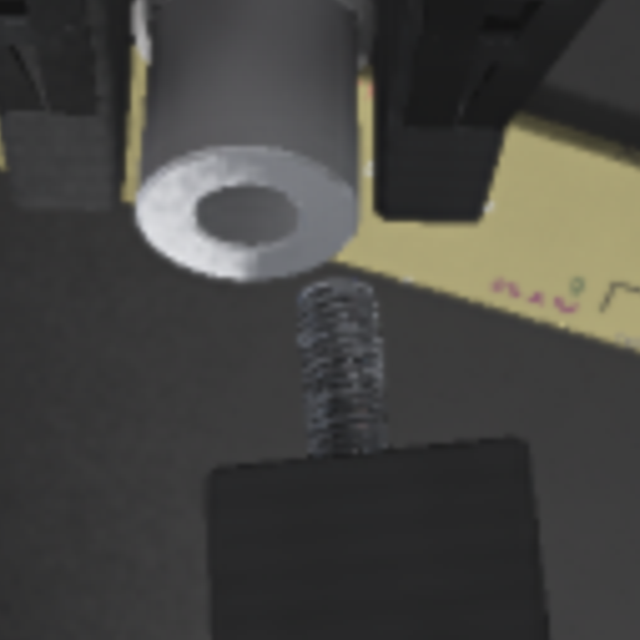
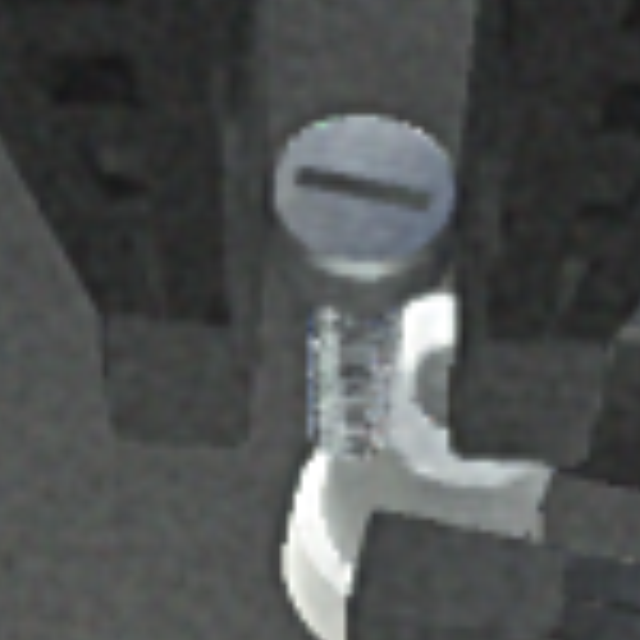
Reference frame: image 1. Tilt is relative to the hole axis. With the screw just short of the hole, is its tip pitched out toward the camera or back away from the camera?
Out toward the camera
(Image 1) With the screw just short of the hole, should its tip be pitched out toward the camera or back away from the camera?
Back away from the camera
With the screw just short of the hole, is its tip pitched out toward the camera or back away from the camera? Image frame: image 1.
Out toward the camera
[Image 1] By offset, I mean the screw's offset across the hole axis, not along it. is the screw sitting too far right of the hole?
yes
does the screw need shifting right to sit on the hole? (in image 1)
no
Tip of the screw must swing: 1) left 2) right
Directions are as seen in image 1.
2
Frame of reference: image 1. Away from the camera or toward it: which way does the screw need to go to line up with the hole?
toward
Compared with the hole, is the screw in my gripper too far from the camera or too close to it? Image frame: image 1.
It's too far from the camera.
